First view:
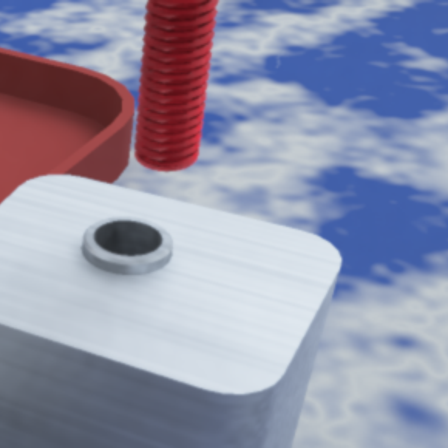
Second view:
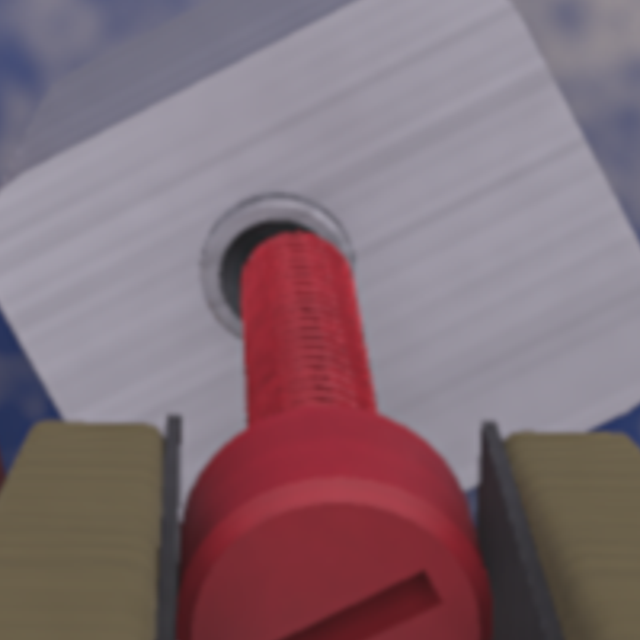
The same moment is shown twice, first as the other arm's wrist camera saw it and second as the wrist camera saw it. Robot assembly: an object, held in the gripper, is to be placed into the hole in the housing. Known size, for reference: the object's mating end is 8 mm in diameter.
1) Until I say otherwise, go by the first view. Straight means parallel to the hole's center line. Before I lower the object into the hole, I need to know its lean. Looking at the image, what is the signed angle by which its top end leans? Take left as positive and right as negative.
2°

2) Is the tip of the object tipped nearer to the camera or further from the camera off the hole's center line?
further

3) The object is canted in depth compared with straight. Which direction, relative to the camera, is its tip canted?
Away from the camera

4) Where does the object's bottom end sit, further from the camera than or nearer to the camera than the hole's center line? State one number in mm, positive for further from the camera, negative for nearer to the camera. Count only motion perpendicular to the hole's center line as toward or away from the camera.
1.5

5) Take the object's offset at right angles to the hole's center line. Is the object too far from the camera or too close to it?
Too far from the camera, by 1.5 mm.
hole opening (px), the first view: (127, 237)
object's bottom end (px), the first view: (165, 156)
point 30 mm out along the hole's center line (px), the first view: (154, 10)
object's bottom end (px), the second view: (297, 284)
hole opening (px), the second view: (277, 276)
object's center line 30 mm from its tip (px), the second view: (323, 522)
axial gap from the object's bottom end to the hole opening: 11.3 mm
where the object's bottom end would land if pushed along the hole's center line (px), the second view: (295, 231)
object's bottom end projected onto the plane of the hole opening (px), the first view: (155, 234)
